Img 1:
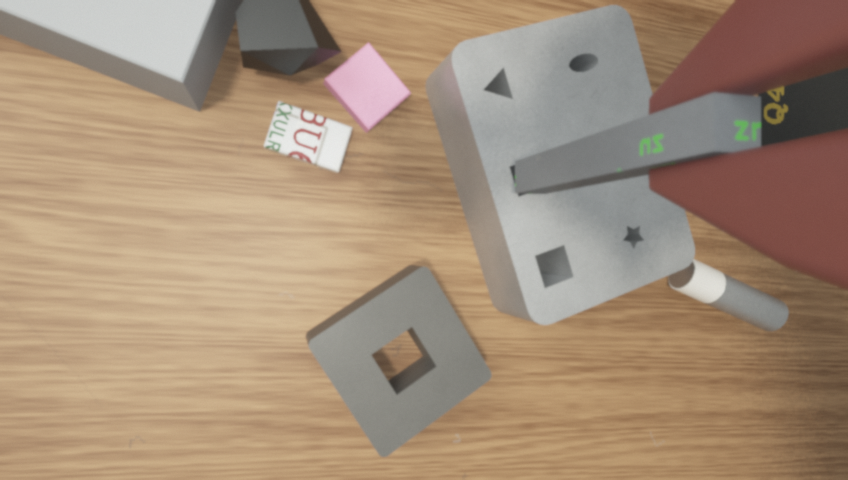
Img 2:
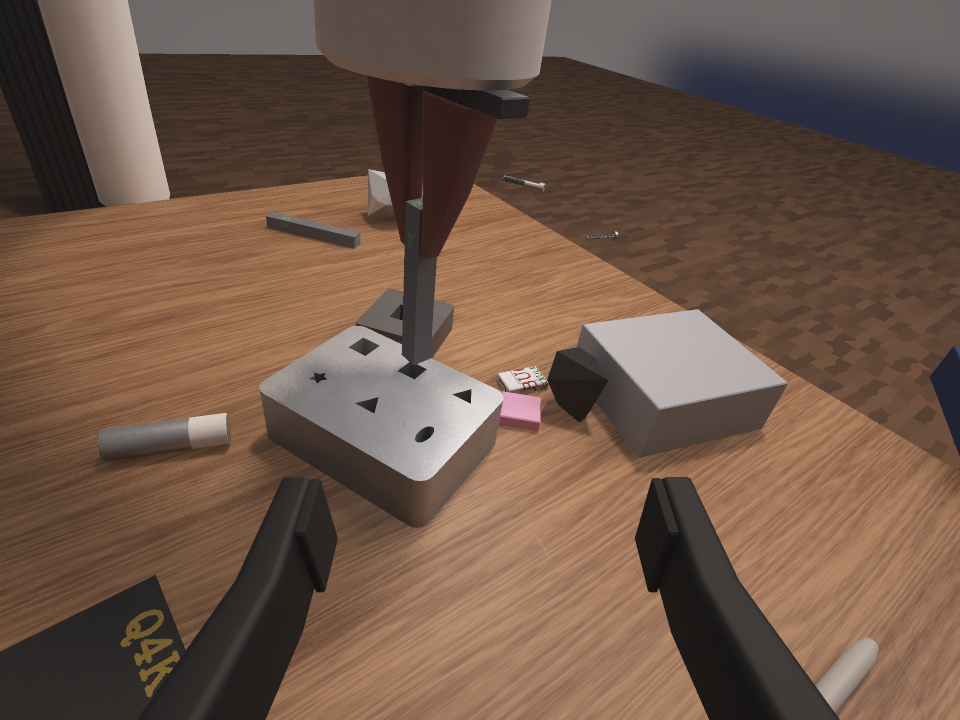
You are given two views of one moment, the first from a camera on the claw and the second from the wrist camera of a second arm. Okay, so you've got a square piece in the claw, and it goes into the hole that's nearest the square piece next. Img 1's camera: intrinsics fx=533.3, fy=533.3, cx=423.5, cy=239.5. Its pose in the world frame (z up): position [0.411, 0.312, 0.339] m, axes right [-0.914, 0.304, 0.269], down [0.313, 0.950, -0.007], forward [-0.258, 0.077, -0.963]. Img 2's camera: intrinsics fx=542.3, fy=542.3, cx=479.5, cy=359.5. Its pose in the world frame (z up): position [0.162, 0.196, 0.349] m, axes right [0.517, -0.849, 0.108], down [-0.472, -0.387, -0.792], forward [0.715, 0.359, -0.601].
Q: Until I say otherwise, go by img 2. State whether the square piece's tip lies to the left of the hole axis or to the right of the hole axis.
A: right

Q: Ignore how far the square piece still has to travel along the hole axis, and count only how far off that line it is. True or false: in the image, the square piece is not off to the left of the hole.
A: True

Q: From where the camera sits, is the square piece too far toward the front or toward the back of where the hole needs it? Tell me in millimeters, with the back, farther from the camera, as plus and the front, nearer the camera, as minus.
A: +2.3 mm

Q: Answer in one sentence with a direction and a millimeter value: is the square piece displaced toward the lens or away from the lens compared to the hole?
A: It is displaced 2.3 mm away from the lens.

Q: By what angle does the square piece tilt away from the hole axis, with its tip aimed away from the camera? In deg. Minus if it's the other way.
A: 0

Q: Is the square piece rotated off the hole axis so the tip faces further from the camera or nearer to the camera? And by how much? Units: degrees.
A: 0°

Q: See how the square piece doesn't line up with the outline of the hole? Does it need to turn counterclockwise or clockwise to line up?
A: counterclockwise
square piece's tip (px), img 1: (529, 177)
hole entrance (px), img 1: (527, 177)
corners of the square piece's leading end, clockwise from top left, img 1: (515, 161), (544, 162), (544, 194), (515, 193)
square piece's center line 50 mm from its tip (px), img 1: (635, 150)
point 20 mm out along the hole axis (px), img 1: (559, 168)
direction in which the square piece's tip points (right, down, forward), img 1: [-0.27, 0.01, 0.96]
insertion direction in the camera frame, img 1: [-0.27, 0.01, 0.96]
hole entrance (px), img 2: (412, 370)
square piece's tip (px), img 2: (416, 356)
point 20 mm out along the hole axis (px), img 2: (413, 336)
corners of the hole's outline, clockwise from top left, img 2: (397, 371), (410, 361), (427, 369), (414, 379)
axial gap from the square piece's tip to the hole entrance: 6.4 mm
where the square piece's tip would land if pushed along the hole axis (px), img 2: (415, 367)
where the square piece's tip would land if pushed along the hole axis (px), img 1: (520, 180)
